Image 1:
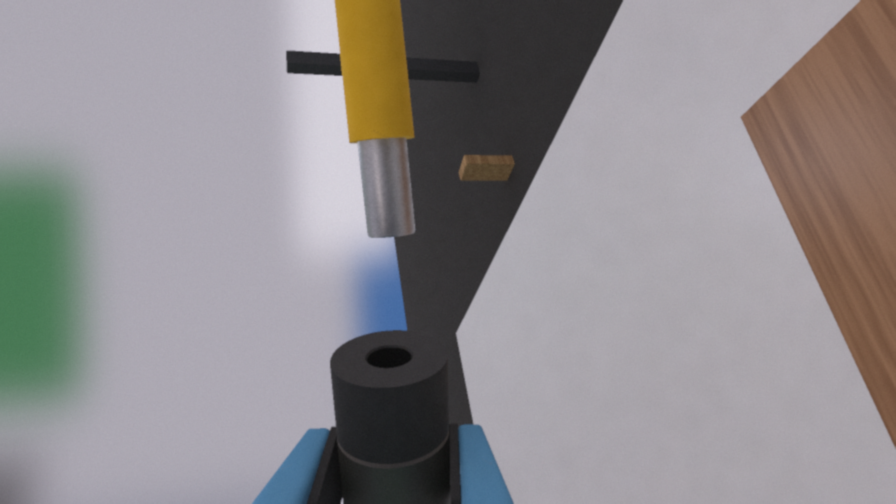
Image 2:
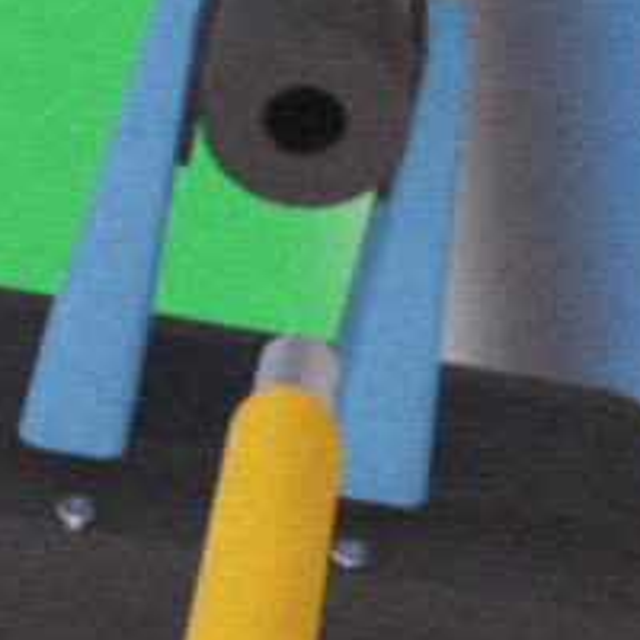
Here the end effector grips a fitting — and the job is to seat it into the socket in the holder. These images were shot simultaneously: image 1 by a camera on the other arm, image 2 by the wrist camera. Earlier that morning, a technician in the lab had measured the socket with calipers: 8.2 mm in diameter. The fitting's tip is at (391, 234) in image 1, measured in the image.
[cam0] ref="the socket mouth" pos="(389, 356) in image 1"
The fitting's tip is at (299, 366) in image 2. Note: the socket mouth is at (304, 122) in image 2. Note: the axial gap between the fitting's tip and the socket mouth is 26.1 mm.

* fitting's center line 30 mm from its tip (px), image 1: (370, 29)
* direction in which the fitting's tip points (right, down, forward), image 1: [0.09, 0.98, 0.16]
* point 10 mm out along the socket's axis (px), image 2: (299, 178)
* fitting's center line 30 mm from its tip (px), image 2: (264, 564)
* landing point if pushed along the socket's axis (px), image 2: (312, 203)
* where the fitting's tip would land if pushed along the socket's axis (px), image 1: (399, 384)
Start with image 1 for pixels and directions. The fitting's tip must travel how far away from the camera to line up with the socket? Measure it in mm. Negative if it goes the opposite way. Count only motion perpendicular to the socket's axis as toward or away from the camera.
10.0
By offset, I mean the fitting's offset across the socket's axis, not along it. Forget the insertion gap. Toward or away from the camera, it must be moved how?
Away from the camera
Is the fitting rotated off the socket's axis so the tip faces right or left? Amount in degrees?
right, 3°
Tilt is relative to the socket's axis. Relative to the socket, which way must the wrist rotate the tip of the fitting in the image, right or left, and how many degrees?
Left, 3 degrees
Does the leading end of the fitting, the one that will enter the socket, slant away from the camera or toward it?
toward
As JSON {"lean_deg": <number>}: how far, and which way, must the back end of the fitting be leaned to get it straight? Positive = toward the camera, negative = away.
{"lean_deg": 9}
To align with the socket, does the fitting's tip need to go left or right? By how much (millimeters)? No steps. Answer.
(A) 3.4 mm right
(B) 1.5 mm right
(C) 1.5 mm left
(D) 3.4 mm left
C
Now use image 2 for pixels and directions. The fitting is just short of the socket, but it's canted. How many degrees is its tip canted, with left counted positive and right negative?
-3°
